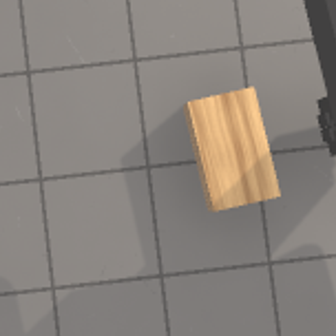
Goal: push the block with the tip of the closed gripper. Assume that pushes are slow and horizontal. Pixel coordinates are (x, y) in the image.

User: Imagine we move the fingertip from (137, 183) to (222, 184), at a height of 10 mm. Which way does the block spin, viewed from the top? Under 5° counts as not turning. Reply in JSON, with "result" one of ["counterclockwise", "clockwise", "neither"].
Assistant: {"result": "counterclockwise"}
